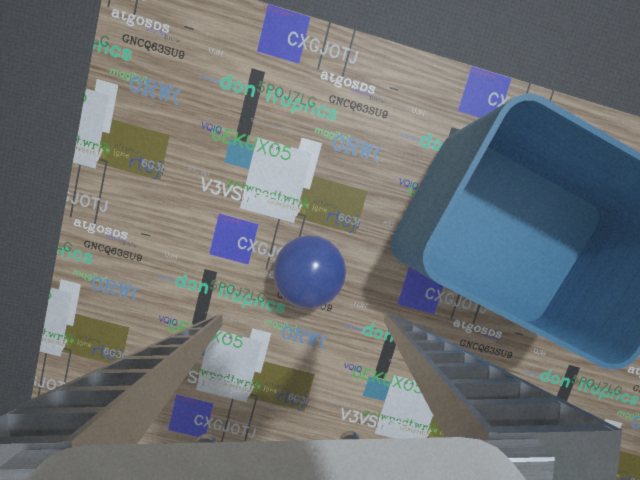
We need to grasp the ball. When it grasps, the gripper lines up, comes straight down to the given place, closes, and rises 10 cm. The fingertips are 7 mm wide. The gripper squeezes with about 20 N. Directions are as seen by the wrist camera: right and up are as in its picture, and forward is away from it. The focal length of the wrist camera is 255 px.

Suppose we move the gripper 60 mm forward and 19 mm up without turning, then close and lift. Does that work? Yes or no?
No

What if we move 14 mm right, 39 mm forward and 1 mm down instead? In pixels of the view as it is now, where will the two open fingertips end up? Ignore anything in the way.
[258, 306] and [389, 304]

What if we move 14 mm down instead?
[222, 340] and [384, 337]

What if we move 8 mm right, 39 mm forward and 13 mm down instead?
[250, 321] and [382, 319]

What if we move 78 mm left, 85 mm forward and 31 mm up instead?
[177, 262] and [285, 260]
